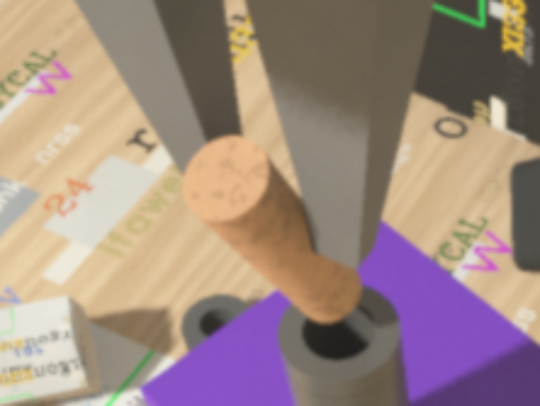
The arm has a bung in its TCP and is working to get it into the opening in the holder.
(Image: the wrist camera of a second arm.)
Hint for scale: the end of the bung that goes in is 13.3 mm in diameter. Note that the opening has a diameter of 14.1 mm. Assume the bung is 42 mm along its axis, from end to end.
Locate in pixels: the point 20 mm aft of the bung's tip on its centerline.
(285,243)
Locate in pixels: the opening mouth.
(339,330)
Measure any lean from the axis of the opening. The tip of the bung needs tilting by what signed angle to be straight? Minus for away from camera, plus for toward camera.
+12°
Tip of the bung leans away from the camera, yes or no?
Yes
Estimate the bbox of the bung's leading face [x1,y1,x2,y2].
[299, 260, 361, 322]
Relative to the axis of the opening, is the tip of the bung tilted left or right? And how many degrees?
Right, 17 degrees
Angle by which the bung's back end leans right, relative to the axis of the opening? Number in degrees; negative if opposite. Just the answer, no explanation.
-17
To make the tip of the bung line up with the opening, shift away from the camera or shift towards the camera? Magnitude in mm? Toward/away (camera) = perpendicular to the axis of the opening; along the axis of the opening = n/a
Towards, 1.7 mm
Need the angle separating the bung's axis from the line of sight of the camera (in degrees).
32 degrees
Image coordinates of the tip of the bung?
(330,291)
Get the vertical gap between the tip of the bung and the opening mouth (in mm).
9.5 mm
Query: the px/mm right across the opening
5.4
